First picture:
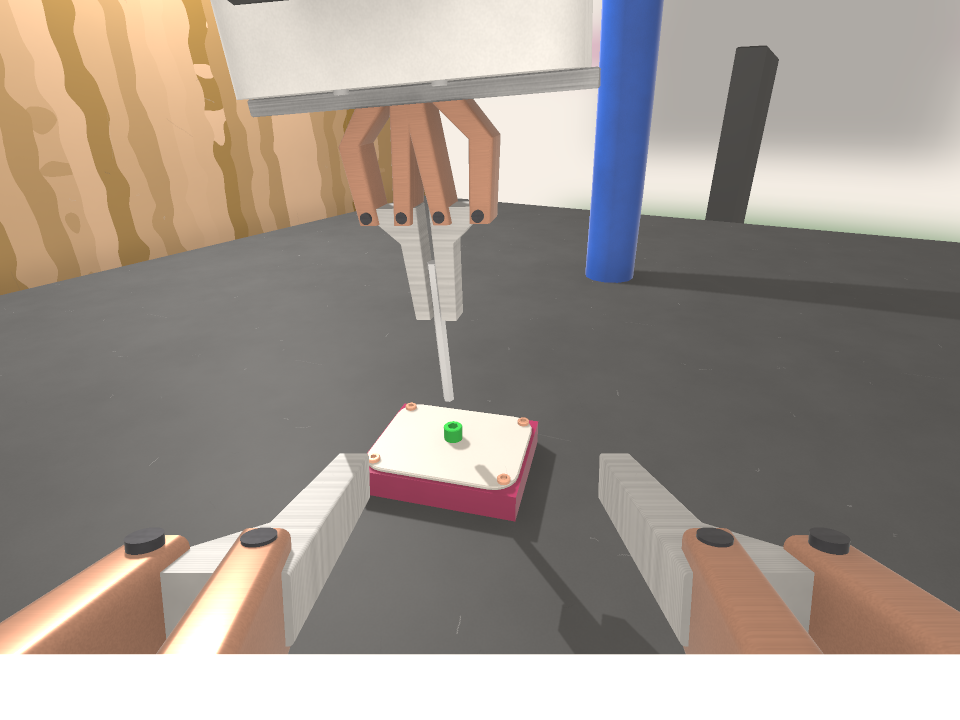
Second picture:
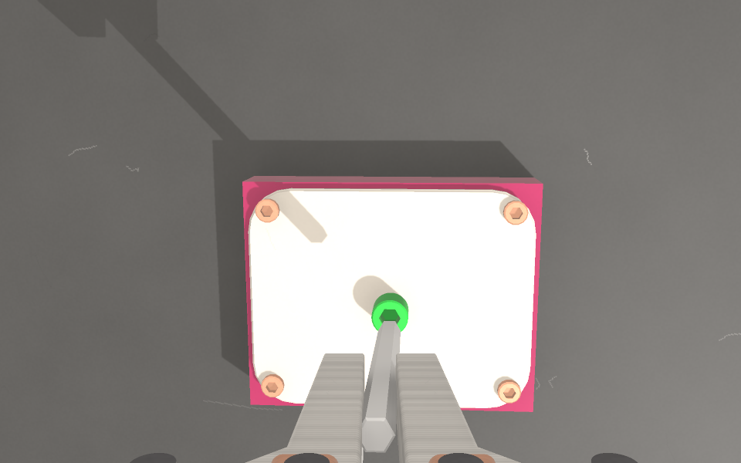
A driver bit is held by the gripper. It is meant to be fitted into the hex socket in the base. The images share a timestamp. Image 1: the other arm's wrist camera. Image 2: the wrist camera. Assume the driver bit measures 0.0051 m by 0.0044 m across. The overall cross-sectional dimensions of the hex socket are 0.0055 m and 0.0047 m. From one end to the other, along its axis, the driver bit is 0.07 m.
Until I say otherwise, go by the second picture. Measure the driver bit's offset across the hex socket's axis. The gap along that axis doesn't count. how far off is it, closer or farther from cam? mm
closer, 2.7 mm
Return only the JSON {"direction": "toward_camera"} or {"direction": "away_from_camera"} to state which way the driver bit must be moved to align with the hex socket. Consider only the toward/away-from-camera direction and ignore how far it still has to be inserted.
{"direction": "away_from_camera"}
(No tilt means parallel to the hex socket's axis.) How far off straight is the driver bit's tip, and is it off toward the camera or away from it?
8°, away from the camera
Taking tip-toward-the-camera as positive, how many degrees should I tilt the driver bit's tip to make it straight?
8 degrees
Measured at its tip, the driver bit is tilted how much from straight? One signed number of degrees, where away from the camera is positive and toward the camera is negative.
+8°
